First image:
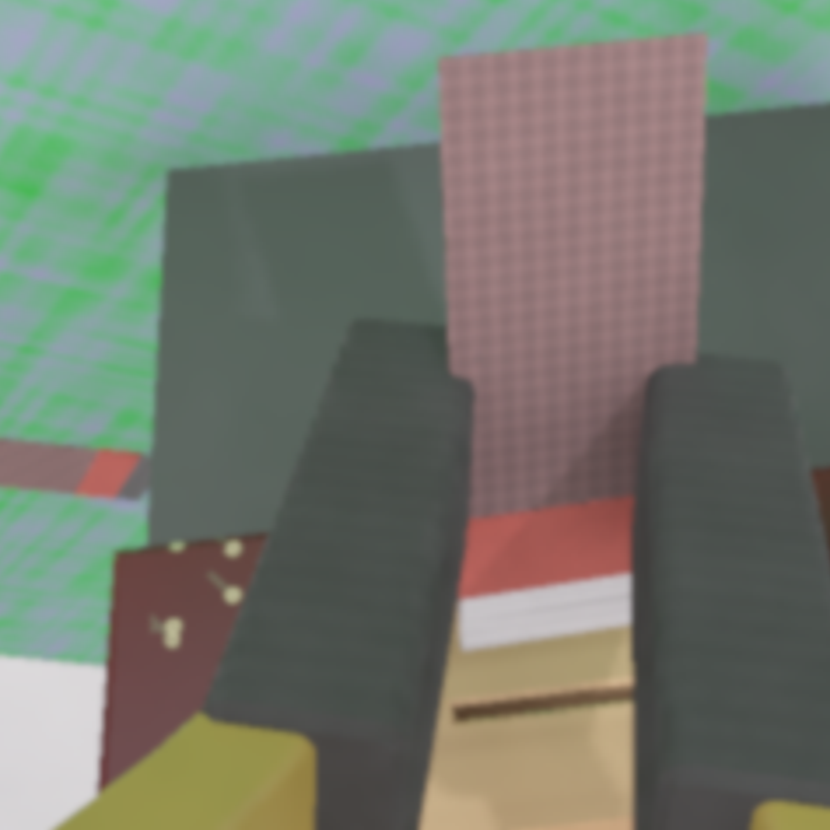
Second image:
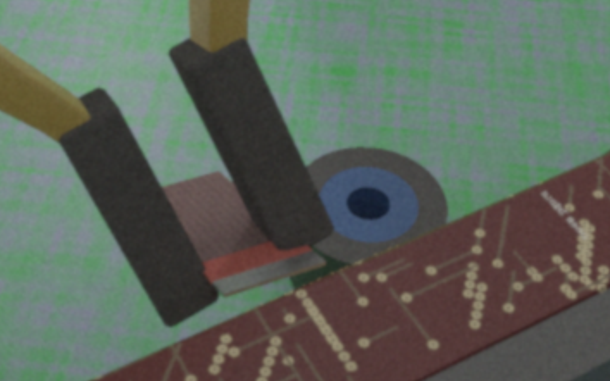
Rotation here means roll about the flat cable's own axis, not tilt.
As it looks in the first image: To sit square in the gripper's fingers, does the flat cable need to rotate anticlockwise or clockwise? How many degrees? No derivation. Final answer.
17° clockwise
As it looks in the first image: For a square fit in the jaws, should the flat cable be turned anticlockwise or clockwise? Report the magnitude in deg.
17° clockwise
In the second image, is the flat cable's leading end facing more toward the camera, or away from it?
toward
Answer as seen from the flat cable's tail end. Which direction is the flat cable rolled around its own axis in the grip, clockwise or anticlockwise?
anticlockwise
